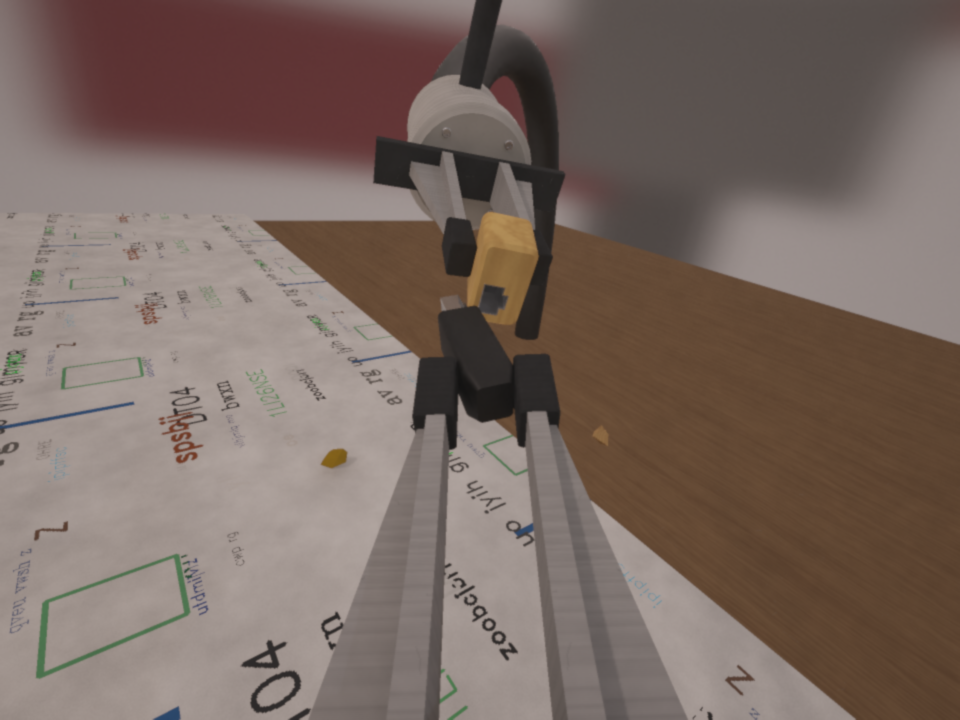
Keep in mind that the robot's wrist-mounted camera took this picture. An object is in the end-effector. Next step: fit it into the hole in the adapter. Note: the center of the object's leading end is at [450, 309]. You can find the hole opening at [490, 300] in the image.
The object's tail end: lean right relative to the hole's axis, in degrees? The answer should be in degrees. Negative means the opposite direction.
15

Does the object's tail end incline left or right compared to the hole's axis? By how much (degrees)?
Right, 15 degrees

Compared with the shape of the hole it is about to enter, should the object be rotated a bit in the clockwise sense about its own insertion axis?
Yes

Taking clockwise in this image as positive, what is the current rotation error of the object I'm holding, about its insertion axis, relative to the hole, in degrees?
-14°

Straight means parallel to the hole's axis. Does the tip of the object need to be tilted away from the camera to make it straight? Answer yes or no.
no

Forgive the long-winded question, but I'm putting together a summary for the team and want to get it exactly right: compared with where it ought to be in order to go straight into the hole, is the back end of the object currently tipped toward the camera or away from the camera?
Toward

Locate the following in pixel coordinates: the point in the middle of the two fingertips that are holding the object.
[485, 374]

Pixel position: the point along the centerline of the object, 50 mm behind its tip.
[488, 389]

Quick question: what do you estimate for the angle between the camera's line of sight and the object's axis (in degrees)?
30 degrees

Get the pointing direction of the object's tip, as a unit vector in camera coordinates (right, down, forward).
[-0.28, -0.55, 0.79]

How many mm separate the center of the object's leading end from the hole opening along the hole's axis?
7 mm

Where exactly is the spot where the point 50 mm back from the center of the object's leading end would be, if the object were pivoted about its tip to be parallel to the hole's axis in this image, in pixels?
[444, 409]

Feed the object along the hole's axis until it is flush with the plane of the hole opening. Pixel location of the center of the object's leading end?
[451, 299]

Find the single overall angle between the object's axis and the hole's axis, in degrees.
17 degrees
